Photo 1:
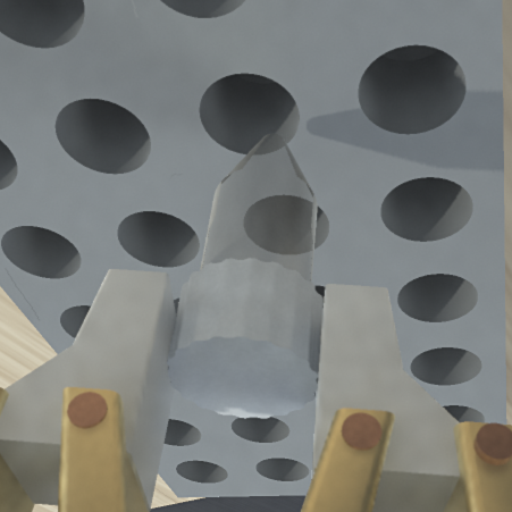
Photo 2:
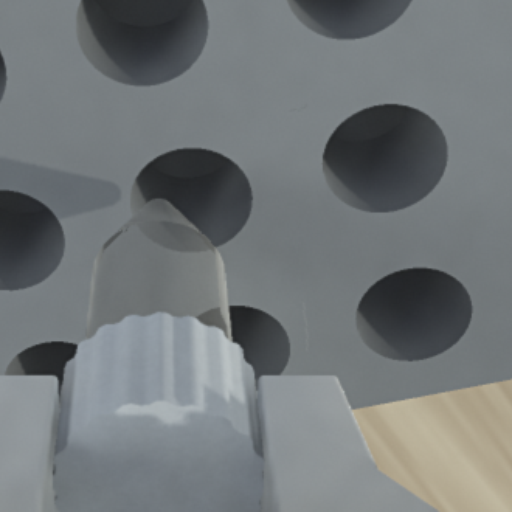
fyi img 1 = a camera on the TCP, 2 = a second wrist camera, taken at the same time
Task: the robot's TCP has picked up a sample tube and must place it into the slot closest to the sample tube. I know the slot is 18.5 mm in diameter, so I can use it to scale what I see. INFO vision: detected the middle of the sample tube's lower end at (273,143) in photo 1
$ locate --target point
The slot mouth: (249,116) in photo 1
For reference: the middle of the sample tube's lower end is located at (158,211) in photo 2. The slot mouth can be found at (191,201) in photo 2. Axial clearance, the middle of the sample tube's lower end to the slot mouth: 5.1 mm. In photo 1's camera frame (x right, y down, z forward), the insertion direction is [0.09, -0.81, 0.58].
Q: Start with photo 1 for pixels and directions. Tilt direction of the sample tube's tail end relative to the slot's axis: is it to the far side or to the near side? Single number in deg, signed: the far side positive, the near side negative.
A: 0
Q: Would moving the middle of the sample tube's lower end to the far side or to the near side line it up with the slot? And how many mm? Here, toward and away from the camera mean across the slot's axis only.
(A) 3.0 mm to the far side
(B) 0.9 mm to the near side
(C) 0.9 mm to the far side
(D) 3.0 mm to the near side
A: B
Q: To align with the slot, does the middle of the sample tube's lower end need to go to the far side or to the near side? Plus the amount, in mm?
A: 0.9 mm to the near side
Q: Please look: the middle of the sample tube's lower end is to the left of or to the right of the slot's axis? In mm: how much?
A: 5.1 mm right
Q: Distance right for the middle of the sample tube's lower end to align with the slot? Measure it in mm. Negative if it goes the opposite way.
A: -5.1
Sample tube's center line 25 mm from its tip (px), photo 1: (260,246)
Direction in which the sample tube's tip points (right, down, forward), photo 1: [0.09, -0.81, 0.58]
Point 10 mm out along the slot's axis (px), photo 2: (193,239)
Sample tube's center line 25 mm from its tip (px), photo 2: (158,322)
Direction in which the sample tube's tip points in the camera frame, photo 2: [0.00, -0.42, 0.91]
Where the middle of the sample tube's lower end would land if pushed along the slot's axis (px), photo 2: (158,192)
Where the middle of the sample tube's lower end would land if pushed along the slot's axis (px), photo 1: (276,124)
